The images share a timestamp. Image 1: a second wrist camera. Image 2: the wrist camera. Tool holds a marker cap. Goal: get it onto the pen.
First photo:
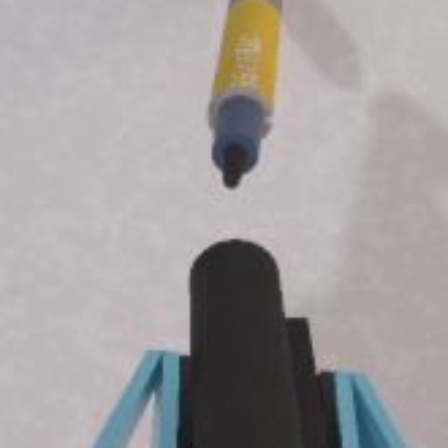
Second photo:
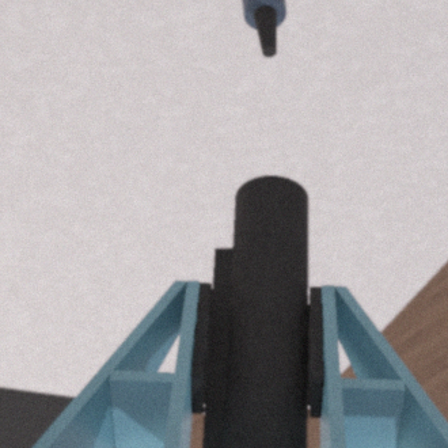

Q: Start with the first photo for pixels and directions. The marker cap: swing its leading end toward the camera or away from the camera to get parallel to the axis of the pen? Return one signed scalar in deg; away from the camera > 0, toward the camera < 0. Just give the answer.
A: 0
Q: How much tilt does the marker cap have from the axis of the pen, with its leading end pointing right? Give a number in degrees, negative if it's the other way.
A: -6
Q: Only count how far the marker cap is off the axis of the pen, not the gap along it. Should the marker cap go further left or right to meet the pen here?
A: left
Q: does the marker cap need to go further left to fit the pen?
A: yes
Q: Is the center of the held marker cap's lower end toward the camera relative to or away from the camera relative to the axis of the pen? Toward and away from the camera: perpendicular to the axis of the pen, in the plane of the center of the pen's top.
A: toward
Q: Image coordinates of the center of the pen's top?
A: (231, 182)
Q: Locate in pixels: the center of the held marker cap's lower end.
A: (234, 276)
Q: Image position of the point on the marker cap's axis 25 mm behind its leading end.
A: (244, 419)
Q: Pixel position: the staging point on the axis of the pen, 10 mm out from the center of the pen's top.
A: (226, 218)
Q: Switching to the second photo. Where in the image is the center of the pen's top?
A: (269, 52)
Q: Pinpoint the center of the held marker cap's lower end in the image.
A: (271, 198)
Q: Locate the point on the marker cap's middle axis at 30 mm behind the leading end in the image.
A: (266, 381)
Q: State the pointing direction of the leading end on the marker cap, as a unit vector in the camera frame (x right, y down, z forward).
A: [0.03, -0.85, 0.53]
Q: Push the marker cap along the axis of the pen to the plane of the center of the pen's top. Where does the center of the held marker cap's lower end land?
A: (258, 63)
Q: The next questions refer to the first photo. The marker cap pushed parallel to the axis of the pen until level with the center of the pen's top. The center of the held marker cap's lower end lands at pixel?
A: (246, 170)
